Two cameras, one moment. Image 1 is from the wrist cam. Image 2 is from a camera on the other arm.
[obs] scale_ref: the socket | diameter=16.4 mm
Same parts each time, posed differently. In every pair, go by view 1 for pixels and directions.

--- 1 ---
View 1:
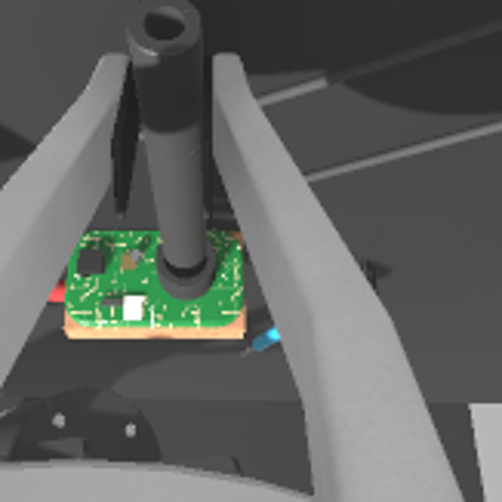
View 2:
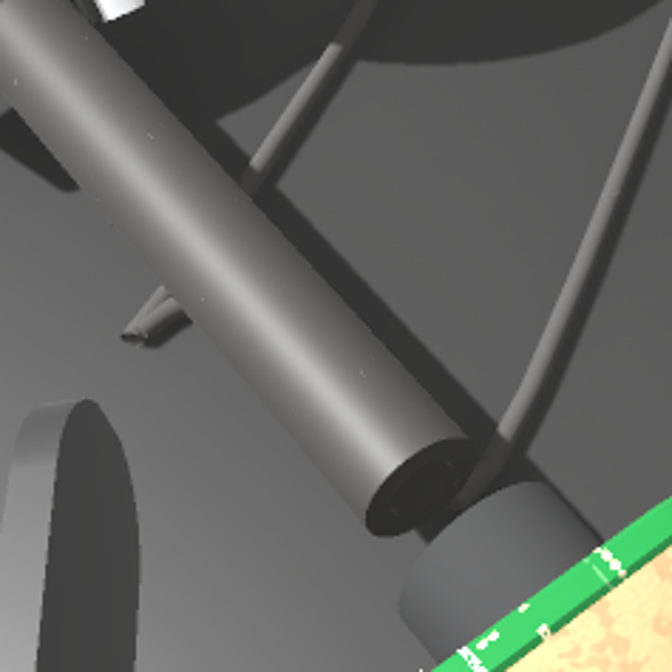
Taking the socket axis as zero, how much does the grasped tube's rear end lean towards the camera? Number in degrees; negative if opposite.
0

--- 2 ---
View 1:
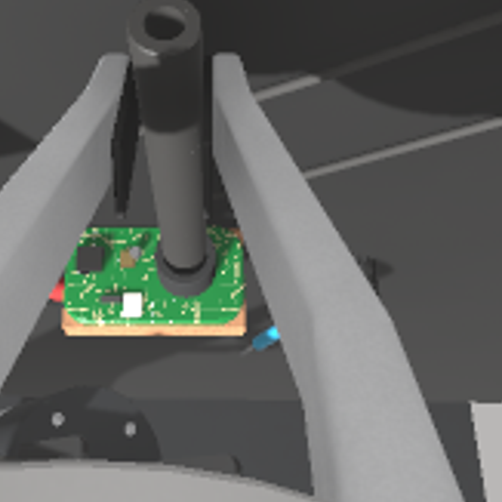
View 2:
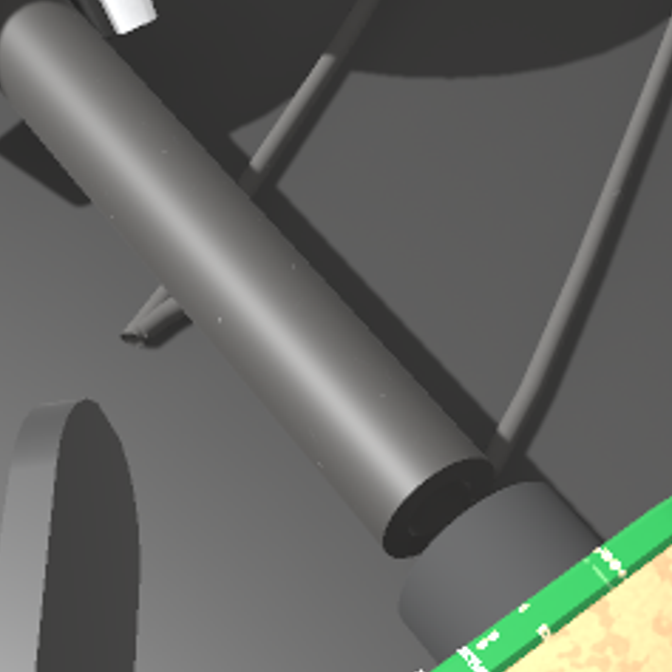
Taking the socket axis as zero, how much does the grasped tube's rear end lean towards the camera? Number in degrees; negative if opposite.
0

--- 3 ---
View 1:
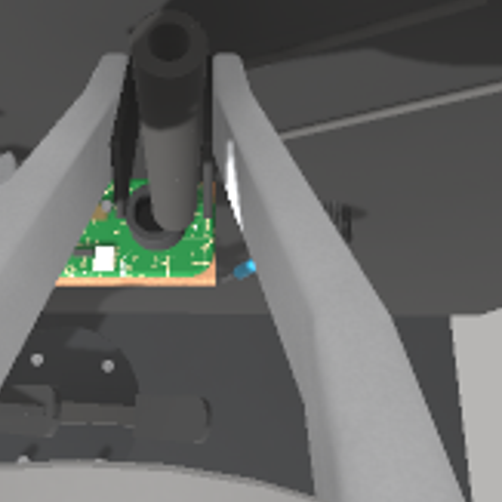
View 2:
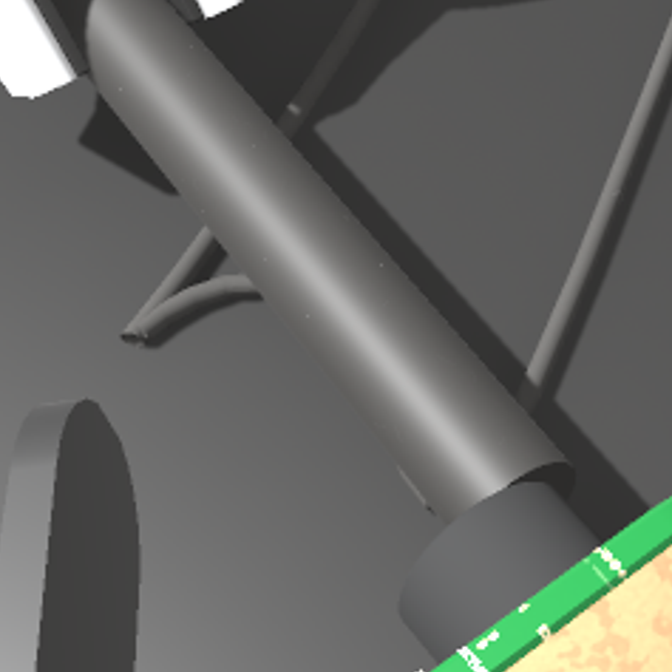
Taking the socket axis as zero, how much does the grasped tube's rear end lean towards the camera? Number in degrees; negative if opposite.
1

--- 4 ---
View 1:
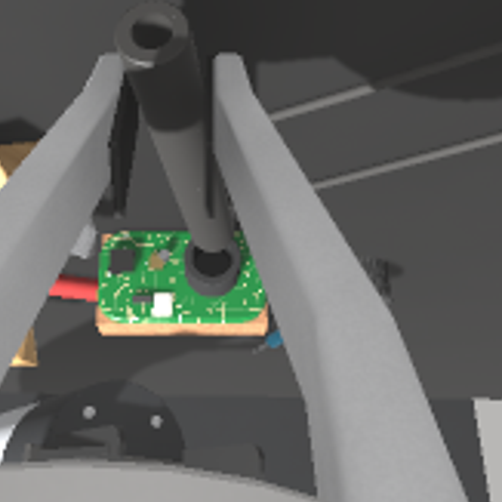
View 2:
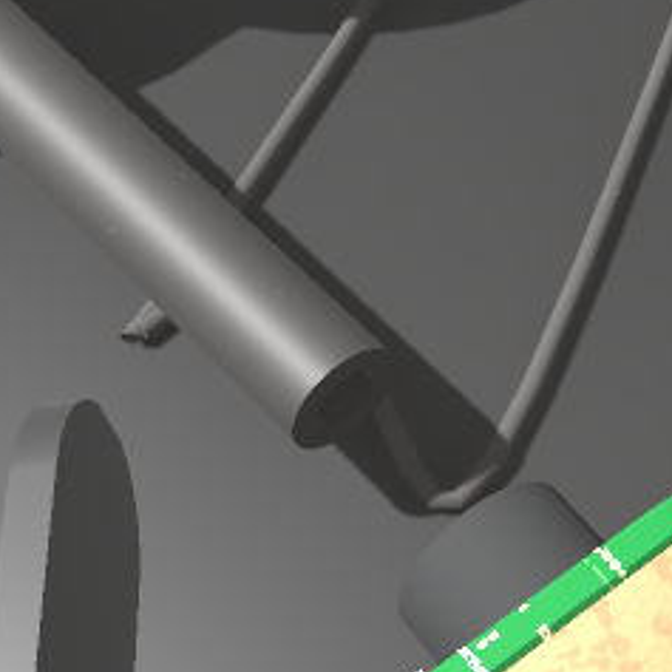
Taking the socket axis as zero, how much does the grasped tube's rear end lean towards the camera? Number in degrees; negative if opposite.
3

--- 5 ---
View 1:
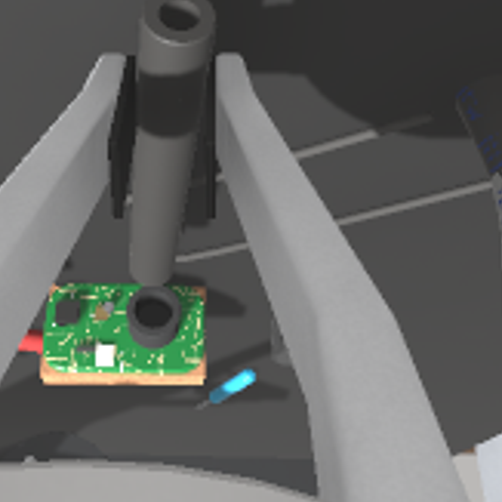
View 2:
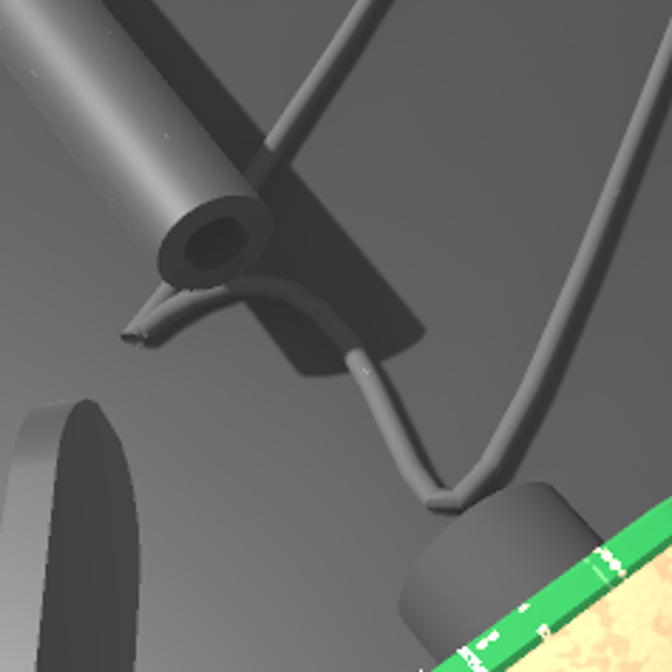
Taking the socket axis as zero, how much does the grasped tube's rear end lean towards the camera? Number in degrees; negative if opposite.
0
